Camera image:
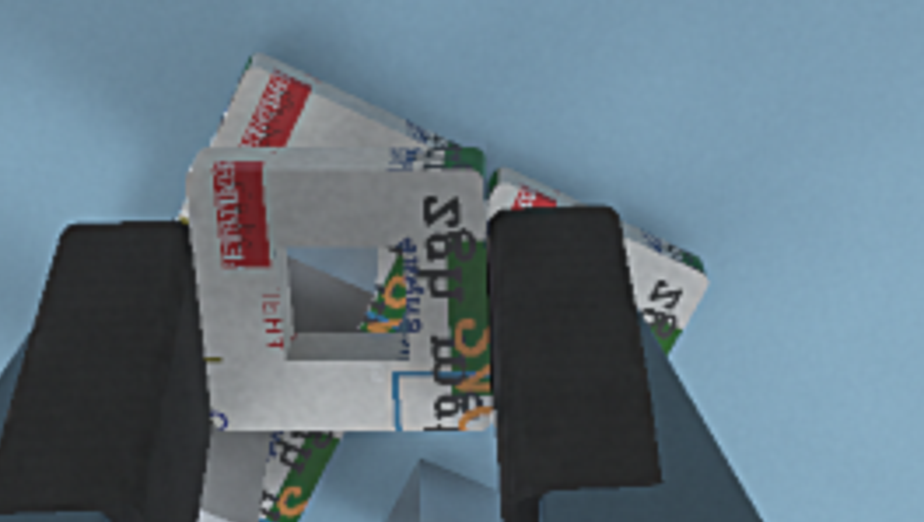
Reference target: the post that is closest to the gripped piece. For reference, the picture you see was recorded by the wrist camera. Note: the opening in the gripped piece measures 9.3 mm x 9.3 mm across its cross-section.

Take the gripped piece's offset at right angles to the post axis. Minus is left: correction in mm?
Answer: -3.3 mm
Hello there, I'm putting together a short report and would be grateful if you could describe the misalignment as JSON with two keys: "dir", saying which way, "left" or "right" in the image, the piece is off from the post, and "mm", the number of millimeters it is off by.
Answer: {"dir": "right", "mm": 3.3}
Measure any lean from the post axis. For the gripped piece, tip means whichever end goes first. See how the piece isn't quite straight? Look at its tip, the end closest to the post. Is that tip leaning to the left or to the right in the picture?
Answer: Right
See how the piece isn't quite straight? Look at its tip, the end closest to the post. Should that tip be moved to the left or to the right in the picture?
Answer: Left
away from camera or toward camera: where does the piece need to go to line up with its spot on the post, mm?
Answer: away from camera, 5.3 mm
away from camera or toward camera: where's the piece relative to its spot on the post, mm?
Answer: toward camera, 5.3 mm
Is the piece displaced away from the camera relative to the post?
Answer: No
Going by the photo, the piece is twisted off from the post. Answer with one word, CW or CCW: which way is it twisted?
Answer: CCW
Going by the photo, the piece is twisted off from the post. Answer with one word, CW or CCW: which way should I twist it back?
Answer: CW
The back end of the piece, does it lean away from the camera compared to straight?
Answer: Yes
